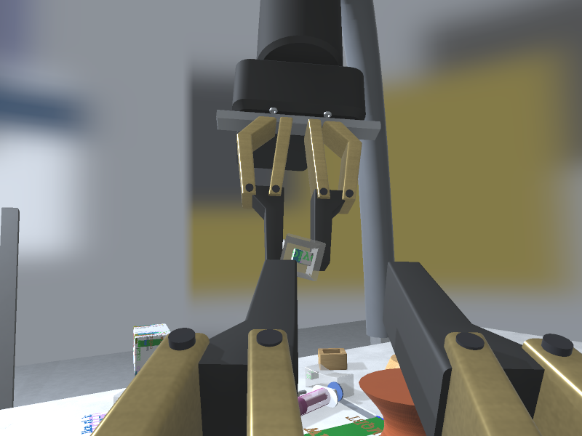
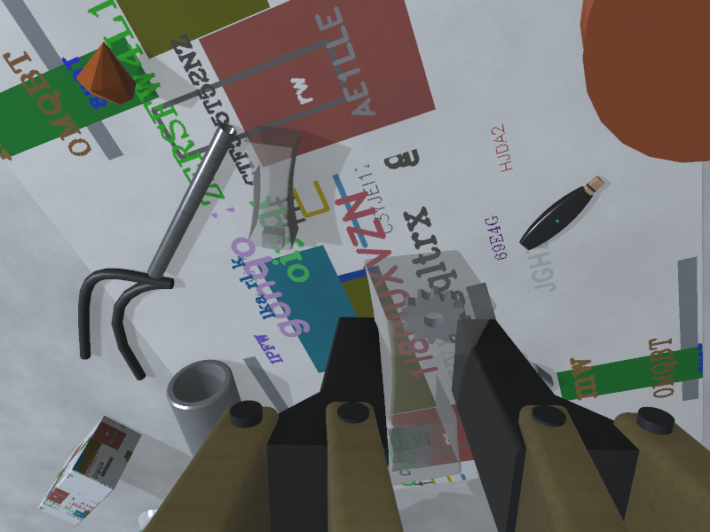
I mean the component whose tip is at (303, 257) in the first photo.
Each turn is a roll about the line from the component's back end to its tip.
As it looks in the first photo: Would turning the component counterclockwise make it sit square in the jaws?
yes
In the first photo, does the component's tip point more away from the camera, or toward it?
toward
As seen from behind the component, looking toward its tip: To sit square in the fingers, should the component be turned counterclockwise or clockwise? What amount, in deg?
12.0° clockwise
